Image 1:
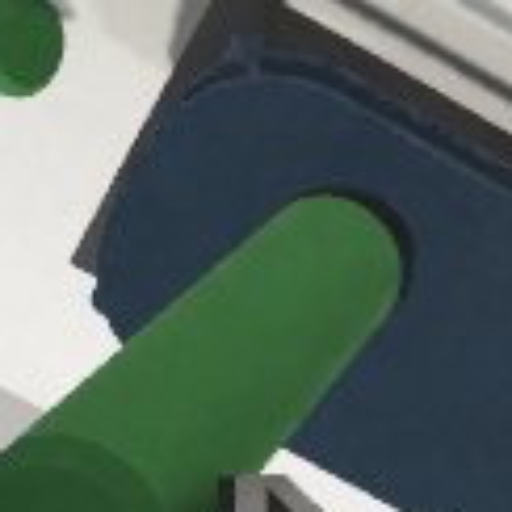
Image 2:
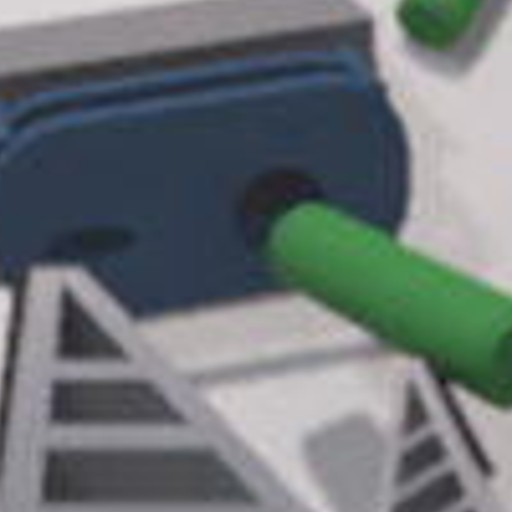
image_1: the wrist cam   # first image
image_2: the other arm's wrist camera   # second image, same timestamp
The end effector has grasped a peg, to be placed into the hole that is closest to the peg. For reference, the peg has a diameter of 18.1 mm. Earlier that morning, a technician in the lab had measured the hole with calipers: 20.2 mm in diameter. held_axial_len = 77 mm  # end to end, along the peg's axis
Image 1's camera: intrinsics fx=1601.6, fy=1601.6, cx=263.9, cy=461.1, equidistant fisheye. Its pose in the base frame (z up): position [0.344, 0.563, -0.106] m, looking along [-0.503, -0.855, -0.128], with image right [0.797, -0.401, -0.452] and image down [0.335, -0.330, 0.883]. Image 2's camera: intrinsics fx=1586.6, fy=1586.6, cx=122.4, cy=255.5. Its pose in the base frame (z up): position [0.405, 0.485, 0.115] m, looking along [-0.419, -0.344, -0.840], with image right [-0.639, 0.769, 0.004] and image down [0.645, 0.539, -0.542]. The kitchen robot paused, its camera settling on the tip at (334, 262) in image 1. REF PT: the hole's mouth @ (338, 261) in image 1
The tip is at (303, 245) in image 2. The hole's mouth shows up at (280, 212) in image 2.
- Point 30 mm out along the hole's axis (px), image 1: (328, 344)
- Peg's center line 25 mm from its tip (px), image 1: (267, 330)
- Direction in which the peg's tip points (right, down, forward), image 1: [0.33, -0.41, 0.85]
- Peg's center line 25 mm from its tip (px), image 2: (364, 277)
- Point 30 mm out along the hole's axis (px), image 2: (320, 272)
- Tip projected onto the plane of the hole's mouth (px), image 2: (289, 224)
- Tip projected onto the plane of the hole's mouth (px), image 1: (337, 235)
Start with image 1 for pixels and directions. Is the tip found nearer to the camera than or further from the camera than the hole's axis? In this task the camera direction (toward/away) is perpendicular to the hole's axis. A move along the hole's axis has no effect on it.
Nearer
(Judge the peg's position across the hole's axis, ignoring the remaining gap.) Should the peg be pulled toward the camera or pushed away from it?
pushed
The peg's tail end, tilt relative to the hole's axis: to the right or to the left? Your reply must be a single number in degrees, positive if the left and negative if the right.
14.4
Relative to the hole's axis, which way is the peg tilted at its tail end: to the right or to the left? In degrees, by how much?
14.4° left
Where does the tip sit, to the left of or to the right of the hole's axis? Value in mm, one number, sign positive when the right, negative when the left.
-0.5
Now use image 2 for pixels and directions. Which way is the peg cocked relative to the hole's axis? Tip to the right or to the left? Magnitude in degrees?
11.8° left
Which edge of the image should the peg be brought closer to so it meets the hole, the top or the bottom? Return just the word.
top
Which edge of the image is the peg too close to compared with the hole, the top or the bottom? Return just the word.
bottom
